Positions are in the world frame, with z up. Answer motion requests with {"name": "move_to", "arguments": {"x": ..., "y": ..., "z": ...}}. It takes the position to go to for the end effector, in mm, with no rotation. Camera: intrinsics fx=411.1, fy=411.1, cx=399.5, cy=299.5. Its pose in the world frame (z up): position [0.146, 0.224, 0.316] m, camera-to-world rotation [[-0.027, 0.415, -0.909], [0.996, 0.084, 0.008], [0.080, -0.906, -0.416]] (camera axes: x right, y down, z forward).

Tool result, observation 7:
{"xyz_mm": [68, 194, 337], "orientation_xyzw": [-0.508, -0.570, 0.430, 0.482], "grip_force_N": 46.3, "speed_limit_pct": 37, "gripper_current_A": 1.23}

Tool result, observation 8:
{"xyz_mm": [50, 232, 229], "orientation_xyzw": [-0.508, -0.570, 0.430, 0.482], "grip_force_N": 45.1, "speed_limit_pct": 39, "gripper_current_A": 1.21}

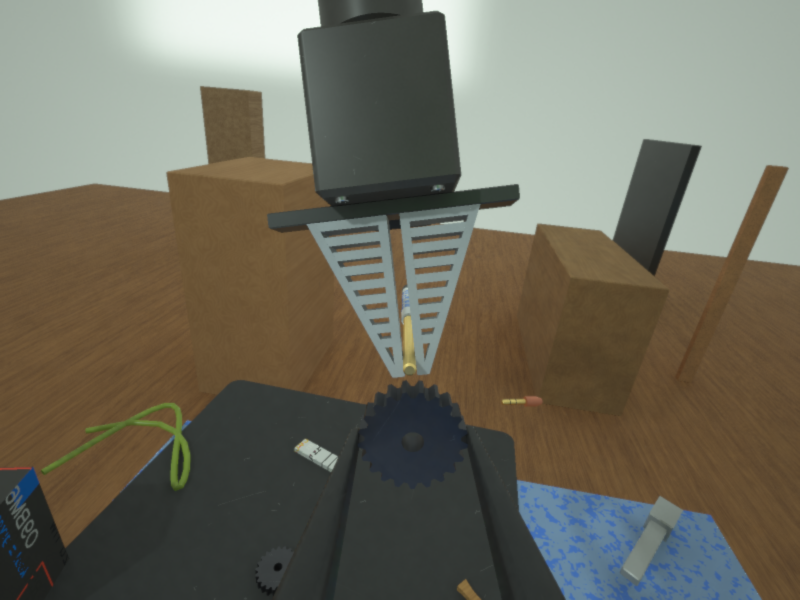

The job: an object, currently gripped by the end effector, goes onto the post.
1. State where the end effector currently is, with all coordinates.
[50, 232, 229]
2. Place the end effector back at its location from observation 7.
{"name": "move_to", "arguments": {"x": 68, "y": 194, "z": 337}}
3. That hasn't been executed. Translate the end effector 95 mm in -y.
{"name": "move_to", "arguments": {"x": 50, "y": 137, "z": 229}}
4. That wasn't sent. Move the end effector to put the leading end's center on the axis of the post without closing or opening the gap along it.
{"name": "move_to", "arguments": {"x": 49, "y": 231, "z": 233}}
